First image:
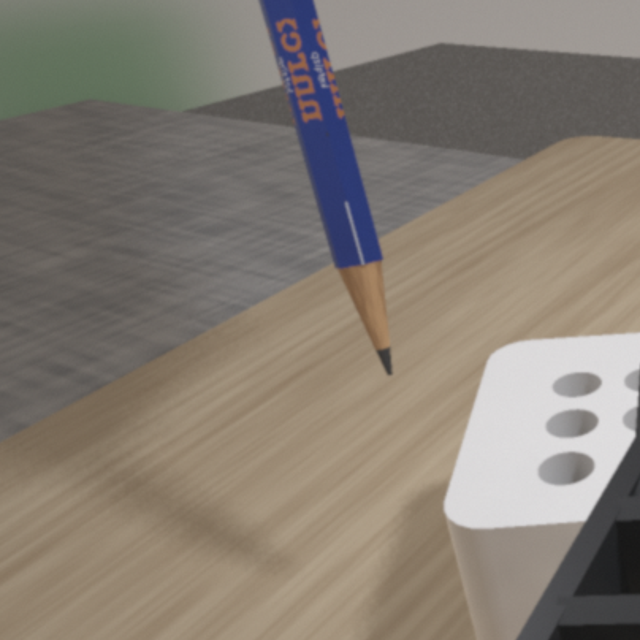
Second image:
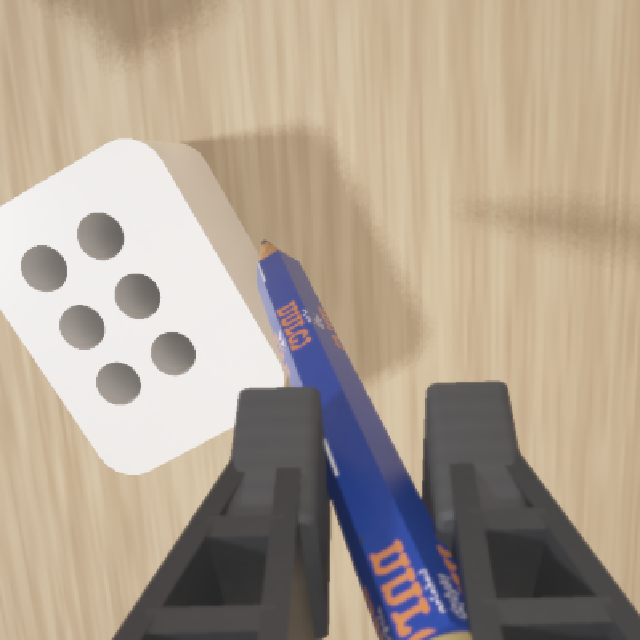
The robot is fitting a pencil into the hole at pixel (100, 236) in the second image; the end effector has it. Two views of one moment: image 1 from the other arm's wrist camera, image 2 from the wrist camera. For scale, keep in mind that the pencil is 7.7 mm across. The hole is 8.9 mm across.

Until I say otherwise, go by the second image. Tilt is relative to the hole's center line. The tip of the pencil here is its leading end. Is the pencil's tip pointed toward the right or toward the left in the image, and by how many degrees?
Toward the left, 13°

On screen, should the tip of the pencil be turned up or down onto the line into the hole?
down

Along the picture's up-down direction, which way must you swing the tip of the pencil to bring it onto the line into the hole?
Downward

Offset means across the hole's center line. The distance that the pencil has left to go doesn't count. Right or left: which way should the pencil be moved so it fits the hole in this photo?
left

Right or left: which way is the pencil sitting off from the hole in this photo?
right
